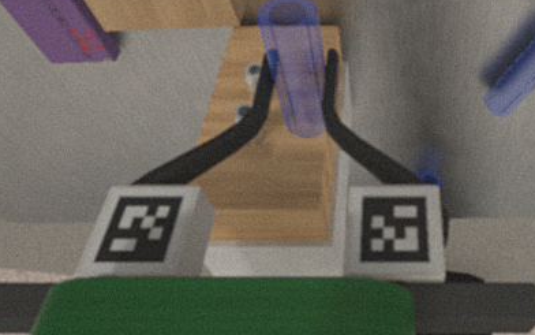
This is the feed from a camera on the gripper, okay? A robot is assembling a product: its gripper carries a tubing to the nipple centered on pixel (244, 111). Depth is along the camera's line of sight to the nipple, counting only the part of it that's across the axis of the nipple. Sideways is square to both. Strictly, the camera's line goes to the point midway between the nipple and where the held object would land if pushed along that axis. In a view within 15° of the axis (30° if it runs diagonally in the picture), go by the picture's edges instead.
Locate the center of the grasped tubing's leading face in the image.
(309, 118)
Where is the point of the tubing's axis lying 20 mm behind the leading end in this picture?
(299, 71)
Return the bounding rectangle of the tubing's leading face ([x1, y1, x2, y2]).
[285, 99, 332, 138]
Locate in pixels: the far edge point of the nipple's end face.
(242, 103)
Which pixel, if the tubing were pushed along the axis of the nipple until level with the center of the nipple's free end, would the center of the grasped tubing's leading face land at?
(310, 124)
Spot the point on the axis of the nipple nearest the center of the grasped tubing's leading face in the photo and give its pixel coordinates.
(242, 105)
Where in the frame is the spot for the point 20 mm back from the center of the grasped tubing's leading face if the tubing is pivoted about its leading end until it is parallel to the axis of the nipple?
(299, 70)
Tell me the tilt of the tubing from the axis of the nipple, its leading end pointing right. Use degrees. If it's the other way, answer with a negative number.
0.3
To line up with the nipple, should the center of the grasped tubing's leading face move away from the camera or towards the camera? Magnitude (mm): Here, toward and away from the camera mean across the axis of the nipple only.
11.2 mm away
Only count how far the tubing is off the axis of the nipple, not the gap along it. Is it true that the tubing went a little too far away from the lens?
No
